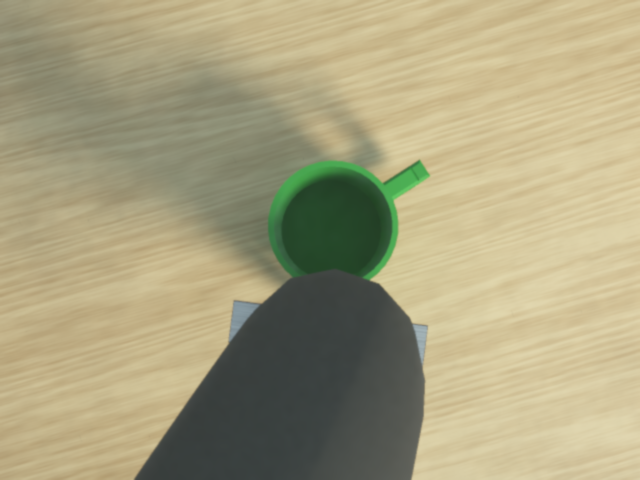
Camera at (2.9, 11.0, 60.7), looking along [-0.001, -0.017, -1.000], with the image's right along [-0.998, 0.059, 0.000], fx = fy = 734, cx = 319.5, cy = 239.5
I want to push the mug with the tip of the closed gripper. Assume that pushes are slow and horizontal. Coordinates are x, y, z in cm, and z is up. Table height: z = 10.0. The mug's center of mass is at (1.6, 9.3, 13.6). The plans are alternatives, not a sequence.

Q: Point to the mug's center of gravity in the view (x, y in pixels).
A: (339, 223)

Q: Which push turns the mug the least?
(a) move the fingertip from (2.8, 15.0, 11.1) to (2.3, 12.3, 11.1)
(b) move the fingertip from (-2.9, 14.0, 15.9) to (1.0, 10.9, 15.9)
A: (a)

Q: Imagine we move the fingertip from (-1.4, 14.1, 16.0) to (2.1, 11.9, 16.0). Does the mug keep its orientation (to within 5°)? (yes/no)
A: no

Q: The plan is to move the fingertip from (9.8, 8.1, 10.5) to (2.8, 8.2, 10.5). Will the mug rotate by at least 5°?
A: Yes.

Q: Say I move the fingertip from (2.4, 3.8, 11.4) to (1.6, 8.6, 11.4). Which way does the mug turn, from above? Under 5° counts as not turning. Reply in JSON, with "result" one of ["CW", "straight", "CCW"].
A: {"result": "straight"}

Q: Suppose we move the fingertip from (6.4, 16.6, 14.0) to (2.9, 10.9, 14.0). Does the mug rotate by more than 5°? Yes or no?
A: No

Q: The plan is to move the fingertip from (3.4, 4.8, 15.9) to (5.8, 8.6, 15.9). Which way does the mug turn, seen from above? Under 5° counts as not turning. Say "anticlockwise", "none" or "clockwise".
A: anticlockwise

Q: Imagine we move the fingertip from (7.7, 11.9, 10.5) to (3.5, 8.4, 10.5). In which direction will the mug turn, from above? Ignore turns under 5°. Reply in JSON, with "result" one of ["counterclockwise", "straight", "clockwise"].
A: {"result": "clockwise"}
